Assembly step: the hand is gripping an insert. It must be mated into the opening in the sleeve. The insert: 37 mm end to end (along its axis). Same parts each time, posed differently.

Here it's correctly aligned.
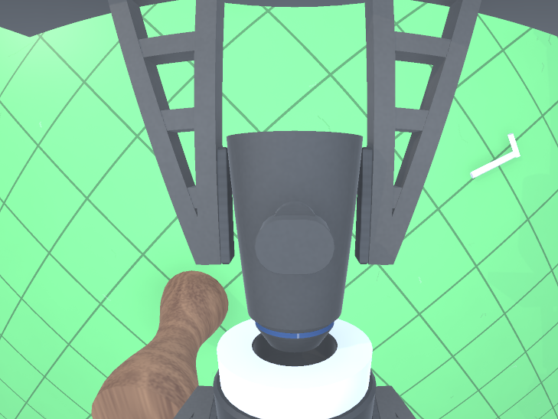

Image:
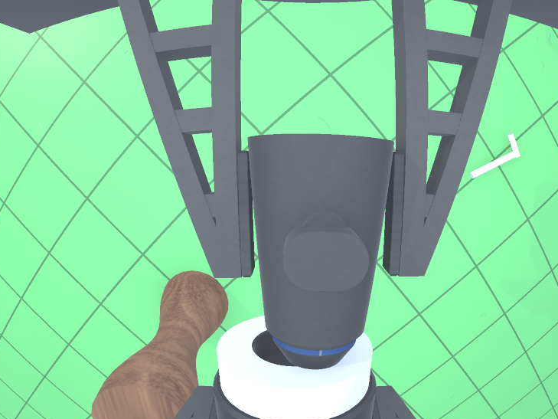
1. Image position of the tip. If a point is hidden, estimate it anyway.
(313, 354)

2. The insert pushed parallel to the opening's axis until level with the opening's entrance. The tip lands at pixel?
(313, 355)

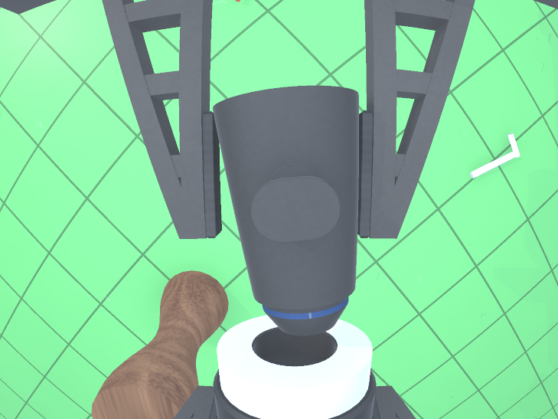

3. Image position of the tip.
(307, 322)

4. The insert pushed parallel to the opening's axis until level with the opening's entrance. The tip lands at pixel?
(306, 354)

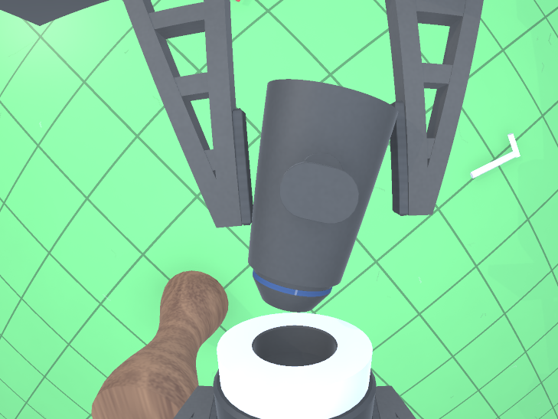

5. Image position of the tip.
(287, 300)

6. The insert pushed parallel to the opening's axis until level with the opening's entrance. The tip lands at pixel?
(288, 340)

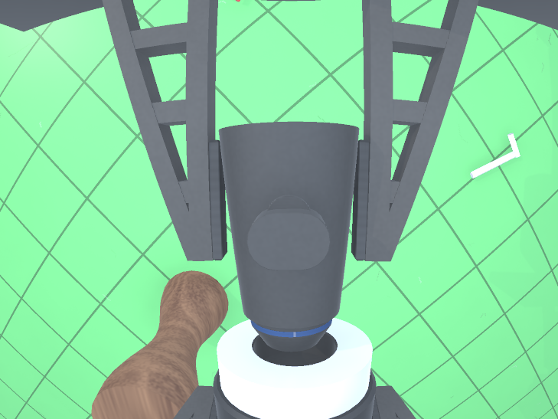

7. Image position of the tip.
(291, 338)

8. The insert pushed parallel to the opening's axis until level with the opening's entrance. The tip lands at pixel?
(291, 348)
